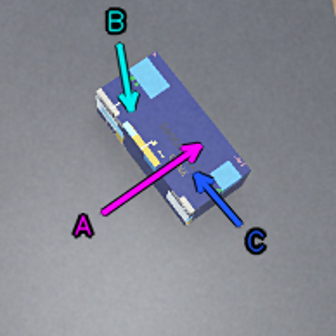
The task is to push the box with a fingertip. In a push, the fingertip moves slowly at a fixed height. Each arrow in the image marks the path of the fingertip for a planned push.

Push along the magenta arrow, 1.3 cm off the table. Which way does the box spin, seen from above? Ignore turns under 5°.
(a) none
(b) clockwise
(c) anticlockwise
c
